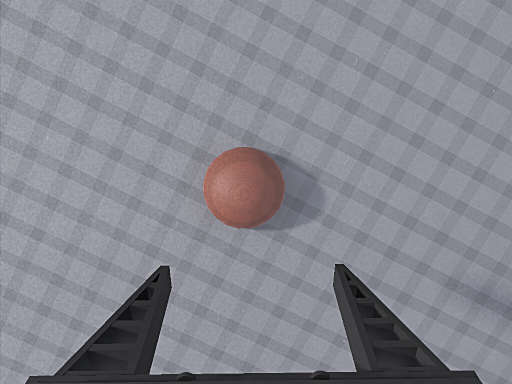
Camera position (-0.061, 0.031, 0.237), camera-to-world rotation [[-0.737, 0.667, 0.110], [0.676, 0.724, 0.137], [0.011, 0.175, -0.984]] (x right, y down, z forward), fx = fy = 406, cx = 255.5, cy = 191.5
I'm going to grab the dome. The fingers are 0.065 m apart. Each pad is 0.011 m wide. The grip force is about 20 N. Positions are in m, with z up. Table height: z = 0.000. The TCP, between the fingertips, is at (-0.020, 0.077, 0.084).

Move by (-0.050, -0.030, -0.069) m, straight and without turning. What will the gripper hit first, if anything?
Nothing

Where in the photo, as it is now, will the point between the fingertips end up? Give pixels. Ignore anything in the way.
(282, 130)

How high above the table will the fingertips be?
0.015 m

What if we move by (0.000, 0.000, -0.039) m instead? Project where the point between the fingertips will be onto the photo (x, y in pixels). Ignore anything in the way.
(252, 246)

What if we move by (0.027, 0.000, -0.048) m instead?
(214, 274)

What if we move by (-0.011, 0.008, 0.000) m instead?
(286, 271)

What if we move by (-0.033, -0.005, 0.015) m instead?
(310, 221)

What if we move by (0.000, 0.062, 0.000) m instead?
(352, 378)

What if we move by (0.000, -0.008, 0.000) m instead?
(238, 261)

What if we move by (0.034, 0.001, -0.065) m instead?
(209, 271)

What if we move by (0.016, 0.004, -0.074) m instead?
(237, 250)
